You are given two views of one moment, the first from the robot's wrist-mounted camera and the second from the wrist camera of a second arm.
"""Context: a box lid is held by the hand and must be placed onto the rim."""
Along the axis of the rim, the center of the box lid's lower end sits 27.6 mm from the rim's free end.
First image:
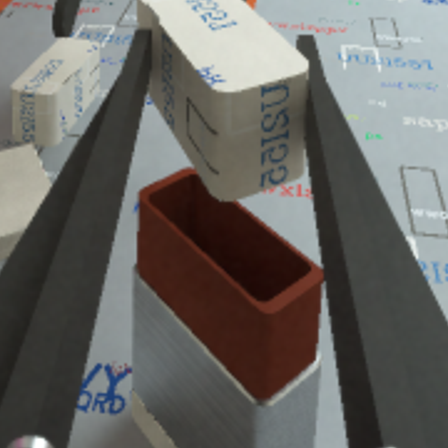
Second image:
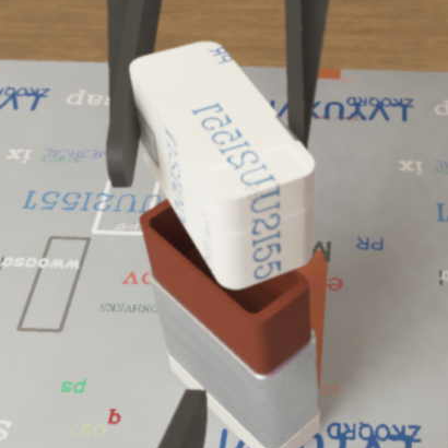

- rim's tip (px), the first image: (224, 230)
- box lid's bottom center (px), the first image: (215, 120)
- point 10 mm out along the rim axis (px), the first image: (225, 197)
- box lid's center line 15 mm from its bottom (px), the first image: (214, 70)
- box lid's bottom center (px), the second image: (223, 202)
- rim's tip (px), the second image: (221, 250)
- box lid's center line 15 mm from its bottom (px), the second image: (220, 156)
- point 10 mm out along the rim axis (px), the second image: (217, 226)
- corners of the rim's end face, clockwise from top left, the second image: (134, 218), (190, 183), (314, 284), (257, 327)
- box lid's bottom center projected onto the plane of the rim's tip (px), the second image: (233, 270)
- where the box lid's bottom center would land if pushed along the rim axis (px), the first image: (211, 210)
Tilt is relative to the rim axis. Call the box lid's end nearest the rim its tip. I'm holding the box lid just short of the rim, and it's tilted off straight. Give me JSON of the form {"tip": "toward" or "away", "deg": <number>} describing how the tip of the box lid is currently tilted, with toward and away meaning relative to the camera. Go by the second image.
{"tip": "toward", "deg": 3}
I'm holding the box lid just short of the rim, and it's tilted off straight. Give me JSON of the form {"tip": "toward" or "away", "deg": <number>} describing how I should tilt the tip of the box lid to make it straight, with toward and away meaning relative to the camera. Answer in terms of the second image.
{"tip": "away", "deg": 3}
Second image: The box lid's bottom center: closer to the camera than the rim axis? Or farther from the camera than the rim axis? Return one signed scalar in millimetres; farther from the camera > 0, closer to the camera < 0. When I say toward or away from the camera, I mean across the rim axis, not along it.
-8
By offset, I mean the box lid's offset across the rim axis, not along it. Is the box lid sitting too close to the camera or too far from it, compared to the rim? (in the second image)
Too close
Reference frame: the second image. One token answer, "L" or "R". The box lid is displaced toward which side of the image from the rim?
R
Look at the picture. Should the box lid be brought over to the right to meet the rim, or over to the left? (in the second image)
left
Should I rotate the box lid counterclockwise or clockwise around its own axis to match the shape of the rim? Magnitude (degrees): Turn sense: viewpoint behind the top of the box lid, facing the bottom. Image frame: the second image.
16° counterclockwise
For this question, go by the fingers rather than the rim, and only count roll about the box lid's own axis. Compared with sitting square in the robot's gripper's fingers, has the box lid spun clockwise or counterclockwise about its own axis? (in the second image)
counterclockwise
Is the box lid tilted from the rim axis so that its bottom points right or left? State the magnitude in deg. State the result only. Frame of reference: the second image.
3° left
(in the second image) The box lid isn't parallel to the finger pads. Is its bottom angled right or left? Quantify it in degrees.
2° left
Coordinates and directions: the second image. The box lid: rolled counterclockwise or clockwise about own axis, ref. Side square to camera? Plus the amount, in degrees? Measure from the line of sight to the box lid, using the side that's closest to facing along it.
21° counterclockwise
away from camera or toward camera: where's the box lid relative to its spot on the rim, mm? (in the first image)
away from camera, 8 mm
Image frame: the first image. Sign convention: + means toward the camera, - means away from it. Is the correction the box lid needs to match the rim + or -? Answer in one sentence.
The correction is +.
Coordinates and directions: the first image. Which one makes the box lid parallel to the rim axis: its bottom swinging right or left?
left
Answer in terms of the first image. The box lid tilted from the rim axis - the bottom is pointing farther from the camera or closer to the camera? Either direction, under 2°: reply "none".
farther
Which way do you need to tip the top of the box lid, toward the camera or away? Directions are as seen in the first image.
away
